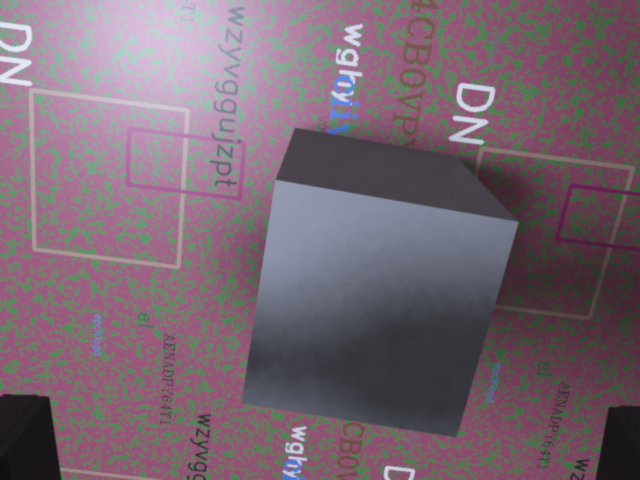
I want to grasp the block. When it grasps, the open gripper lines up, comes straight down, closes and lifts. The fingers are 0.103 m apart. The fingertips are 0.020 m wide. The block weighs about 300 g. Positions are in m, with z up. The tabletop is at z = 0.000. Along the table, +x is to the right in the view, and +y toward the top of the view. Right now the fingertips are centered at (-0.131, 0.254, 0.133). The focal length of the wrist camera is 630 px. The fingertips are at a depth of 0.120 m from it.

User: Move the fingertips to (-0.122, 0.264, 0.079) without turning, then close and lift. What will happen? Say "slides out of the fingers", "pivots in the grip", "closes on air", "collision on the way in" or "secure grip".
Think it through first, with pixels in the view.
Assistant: Open fingertips: (170, 284) and (557, 290)
Their height above the table: 0.079 m
Way in: clear.
The fingers overlap it by 0.005 m from their tips.
Width at the pads: 0.063 m
Once gripped, the pads press on it about 5° from head-on.
Weight: about 300 g
Center of mass: (364, 260), 0.006 m horizontally from the middle of where it's gripped
The pads can hold that.
Answer: secure grip

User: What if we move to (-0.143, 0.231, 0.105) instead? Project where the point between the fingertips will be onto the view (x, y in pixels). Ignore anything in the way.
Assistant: (279, 452)

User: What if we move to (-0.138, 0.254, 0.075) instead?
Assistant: (303, 314)

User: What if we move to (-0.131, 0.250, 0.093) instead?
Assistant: (327, 360)
